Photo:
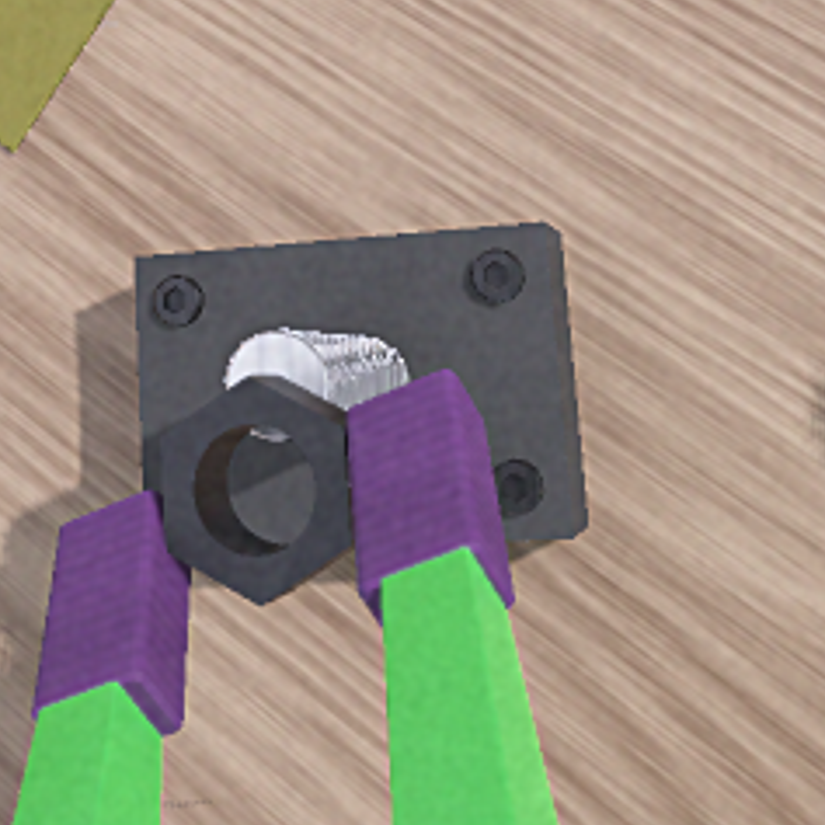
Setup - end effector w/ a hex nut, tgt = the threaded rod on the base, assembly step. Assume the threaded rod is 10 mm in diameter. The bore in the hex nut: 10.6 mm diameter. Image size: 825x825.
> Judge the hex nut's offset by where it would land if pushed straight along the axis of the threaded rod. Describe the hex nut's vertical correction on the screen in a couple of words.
Move it up

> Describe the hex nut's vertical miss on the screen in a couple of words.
Too far down

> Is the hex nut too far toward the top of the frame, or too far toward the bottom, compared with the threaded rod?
Too far toward the bottom
